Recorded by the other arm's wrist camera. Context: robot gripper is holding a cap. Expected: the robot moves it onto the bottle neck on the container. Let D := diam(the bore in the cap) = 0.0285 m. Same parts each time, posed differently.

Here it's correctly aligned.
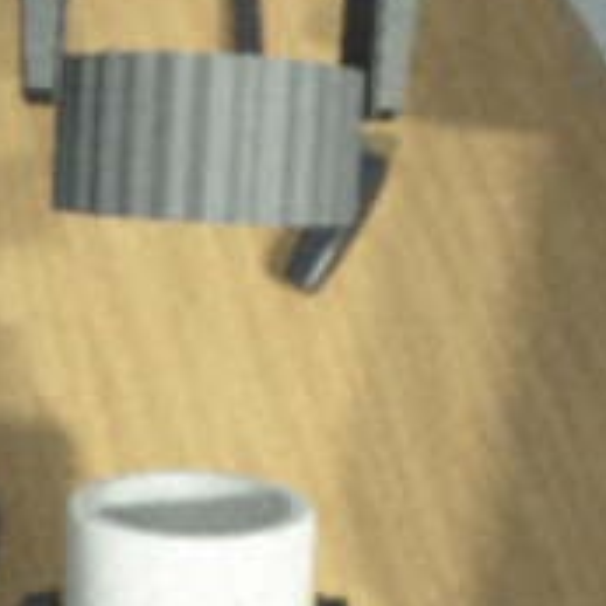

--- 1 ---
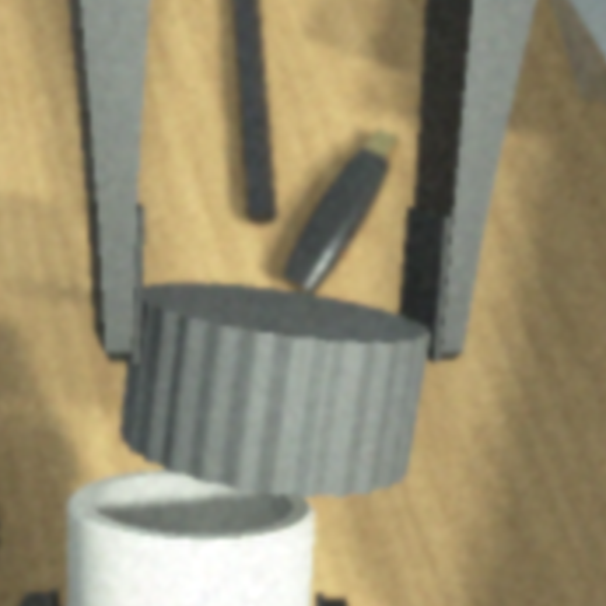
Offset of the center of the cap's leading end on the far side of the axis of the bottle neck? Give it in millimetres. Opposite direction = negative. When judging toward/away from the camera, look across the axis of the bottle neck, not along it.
2.0

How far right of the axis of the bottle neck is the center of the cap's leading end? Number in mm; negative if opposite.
8.0

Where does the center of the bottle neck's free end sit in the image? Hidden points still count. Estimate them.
(191, 501)

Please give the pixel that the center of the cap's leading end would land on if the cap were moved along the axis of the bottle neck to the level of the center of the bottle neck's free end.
(261, 499)

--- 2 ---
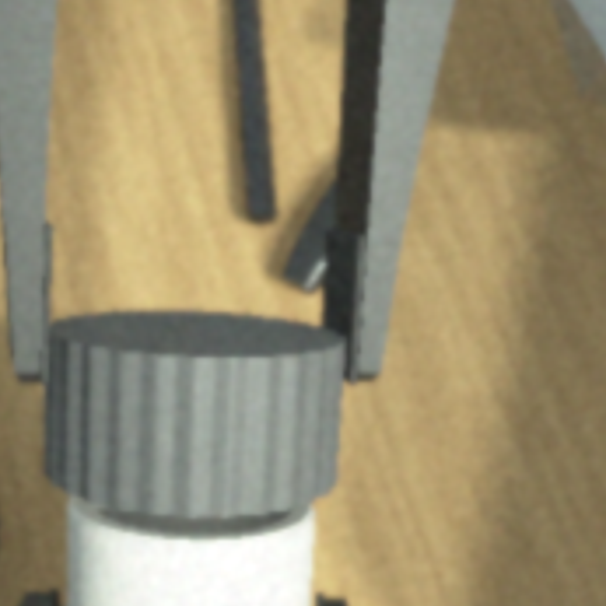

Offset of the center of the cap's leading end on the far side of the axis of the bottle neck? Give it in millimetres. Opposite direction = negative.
0.1

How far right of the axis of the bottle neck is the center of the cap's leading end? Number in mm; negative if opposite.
-0.2

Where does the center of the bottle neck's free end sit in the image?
(191, 501)

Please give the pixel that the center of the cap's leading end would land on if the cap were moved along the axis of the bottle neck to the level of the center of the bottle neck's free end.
(189, 501)

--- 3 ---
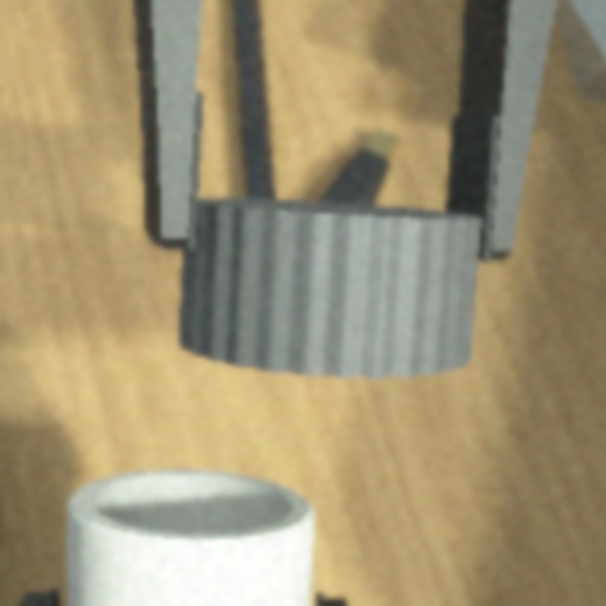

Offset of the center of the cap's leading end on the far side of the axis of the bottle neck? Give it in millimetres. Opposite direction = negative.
3.6

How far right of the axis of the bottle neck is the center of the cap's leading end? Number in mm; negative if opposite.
14.1

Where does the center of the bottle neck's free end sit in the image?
(191, 501)

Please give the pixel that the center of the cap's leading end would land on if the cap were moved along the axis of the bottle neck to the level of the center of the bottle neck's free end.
(315, 498)

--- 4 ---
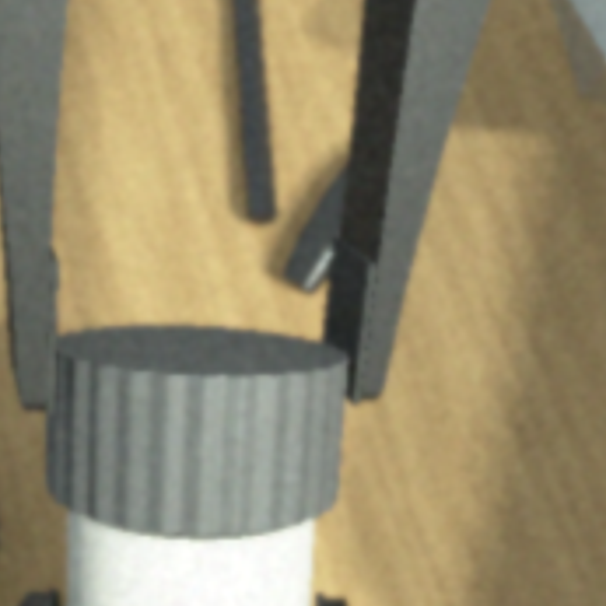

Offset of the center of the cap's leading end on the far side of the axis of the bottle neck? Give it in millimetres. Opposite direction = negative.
0.0

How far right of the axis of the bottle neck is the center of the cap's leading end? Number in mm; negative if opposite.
0.0

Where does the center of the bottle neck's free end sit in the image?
(191, 501)

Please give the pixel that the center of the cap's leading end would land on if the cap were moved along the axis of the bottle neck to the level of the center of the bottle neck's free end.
(191, 501)

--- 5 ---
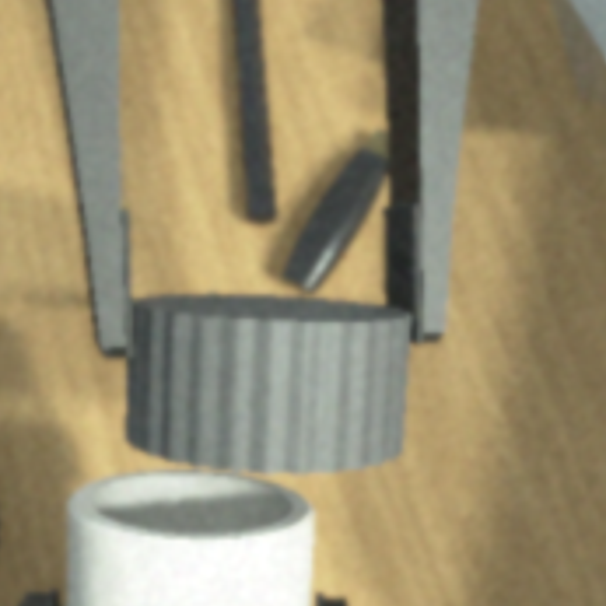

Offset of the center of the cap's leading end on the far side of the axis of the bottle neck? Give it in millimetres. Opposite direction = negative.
7.7

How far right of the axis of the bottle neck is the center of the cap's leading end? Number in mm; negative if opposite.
8.1

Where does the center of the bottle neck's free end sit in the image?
(191, 501)

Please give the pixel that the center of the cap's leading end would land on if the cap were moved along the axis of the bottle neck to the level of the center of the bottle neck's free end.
(261, 485)

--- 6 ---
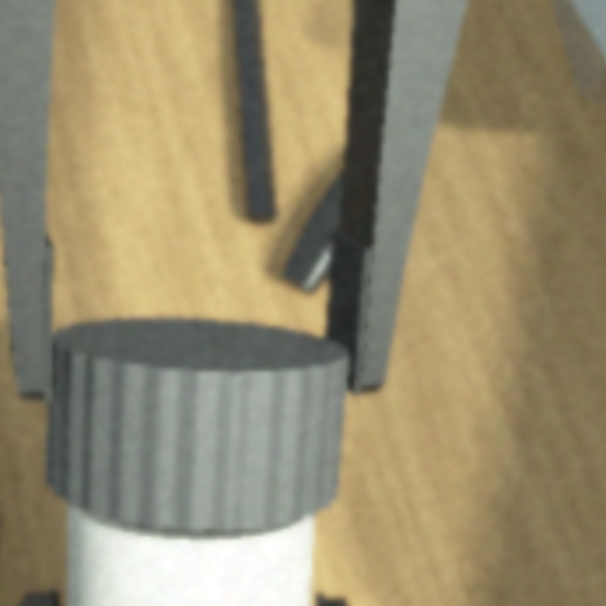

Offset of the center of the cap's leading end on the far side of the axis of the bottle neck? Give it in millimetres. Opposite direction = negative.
0.0

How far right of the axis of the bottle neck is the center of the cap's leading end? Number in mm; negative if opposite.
0.0

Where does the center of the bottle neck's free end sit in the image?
(191, 501)

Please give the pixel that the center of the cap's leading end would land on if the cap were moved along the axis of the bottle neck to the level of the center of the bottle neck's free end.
(191, 501)

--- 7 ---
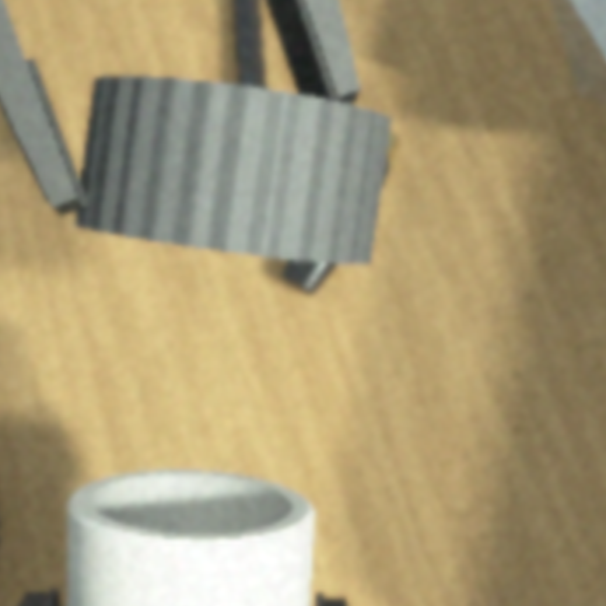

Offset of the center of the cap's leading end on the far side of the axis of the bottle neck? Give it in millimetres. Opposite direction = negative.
2.2

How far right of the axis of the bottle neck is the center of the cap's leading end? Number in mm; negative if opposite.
2.3

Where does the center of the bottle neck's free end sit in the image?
(191, 501)

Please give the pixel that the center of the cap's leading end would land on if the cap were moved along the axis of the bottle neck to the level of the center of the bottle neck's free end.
(211, 496)
